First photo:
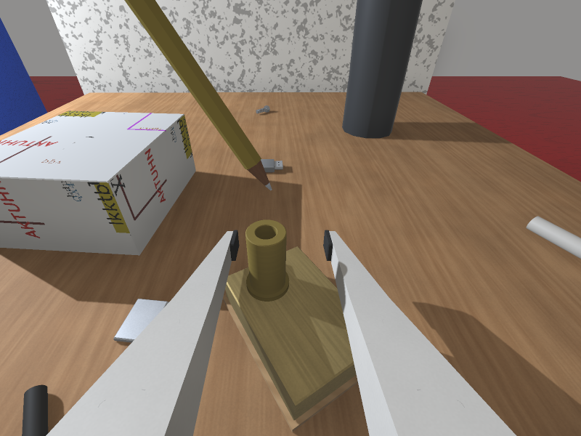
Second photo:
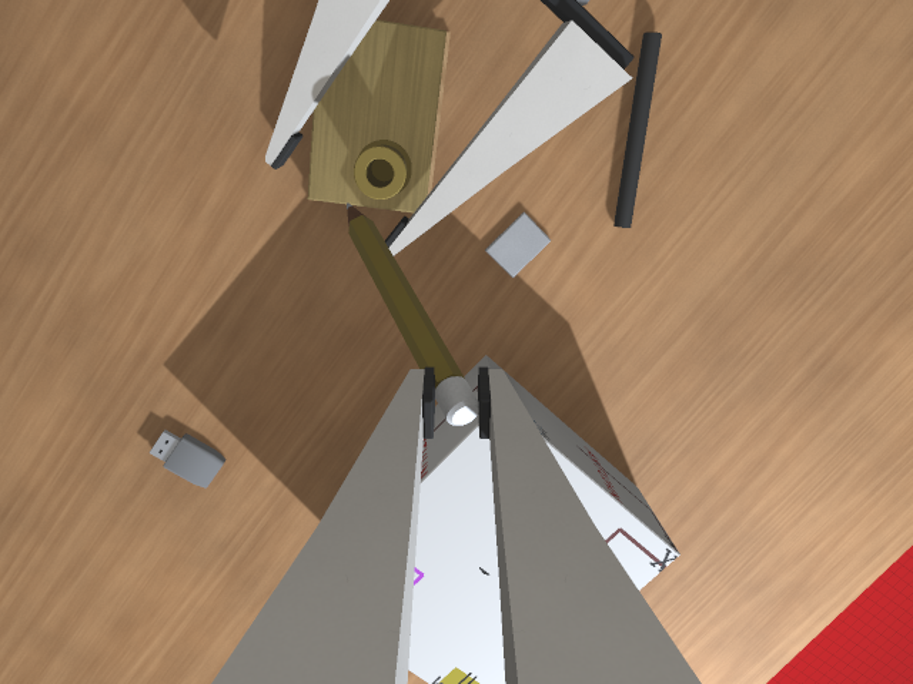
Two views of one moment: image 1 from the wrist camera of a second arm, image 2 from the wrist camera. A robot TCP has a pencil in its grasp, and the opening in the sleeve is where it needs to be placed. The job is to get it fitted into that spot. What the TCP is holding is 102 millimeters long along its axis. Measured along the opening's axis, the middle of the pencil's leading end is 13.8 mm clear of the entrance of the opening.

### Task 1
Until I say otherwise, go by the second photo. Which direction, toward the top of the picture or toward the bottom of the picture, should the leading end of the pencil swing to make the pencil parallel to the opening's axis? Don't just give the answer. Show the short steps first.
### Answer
Leading end at [347, 204]
50 mm back along its center line: [395, 289]
If it were straight, that would be at [329, 221]
The difference has a component of 73.4 px toward the bottom of the picture
At about 3.48 px/mm, that's 73.4 / 3.48 = 21.1 mm
Its rear end leans asin(21.1 / 50) = 25° that way, so its leading end points toward the top of the picture
=> down
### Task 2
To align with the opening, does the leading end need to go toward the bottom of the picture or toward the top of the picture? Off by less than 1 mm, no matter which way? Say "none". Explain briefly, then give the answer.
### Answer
Leading end at [347, 204], opening at [379, 173]
Gap along the axis ≈ 13.8 mm
Pushed straight in, it lands at [351, 200]
Its miss has a component of 27.1 px toward the bottom of the picture
Scale that way ≈ 2.8 px/mm
Offset = 27.1 / 2.8 = 9.7 mm
=> up
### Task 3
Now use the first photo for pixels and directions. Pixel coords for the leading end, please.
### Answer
[271, 190]
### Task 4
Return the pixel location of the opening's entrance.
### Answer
[266, 231]
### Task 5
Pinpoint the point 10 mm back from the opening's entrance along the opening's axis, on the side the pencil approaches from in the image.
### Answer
[265, 214]
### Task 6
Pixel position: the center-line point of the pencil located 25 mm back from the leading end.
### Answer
[240, 144]
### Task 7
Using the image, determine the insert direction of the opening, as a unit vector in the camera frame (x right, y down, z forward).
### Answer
[-0.01, 0.79, 0.61]
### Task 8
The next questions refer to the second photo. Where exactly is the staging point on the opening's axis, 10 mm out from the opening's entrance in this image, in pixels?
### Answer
[378, 174]
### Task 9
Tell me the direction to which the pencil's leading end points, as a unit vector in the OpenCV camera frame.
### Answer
[-0.39, -0.65, 0.65]
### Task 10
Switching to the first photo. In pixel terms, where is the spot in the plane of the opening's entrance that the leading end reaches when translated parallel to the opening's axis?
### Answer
[271, 213]
